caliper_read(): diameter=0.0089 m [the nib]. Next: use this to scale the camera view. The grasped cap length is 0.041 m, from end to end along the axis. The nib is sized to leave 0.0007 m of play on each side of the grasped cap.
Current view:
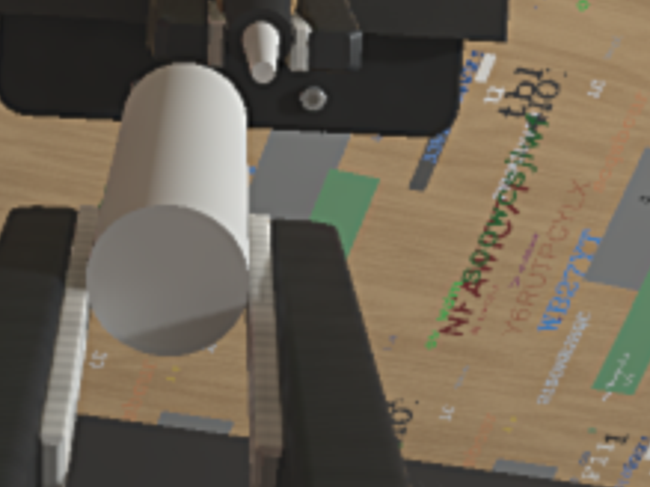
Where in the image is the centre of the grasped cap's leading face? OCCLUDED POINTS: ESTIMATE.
(184, 121)
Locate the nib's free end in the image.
(263, 72)
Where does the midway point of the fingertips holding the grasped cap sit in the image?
(172, 233)
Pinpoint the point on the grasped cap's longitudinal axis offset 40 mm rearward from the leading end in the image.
(168, 274)
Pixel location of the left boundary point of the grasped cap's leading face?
(123, 122)
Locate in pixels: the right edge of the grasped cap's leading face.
(246, 120)
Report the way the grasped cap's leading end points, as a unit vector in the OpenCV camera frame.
[0.03, -0.22, 0.98]
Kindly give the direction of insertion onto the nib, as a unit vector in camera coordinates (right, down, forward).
[0.01, -0.29, 0.96]
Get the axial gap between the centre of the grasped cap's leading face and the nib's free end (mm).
1.1 mm
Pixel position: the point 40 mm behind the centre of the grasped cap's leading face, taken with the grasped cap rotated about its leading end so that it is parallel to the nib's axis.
(176, 307)
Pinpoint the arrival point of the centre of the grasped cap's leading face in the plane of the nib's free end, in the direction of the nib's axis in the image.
(184, 117)
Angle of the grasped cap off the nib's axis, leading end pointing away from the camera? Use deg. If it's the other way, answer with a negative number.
+5
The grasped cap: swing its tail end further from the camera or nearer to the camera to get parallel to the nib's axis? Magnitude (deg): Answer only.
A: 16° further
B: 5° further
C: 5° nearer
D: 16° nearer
B
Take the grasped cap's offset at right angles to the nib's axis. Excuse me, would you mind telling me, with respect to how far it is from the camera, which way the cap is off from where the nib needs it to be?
Too far from the camera
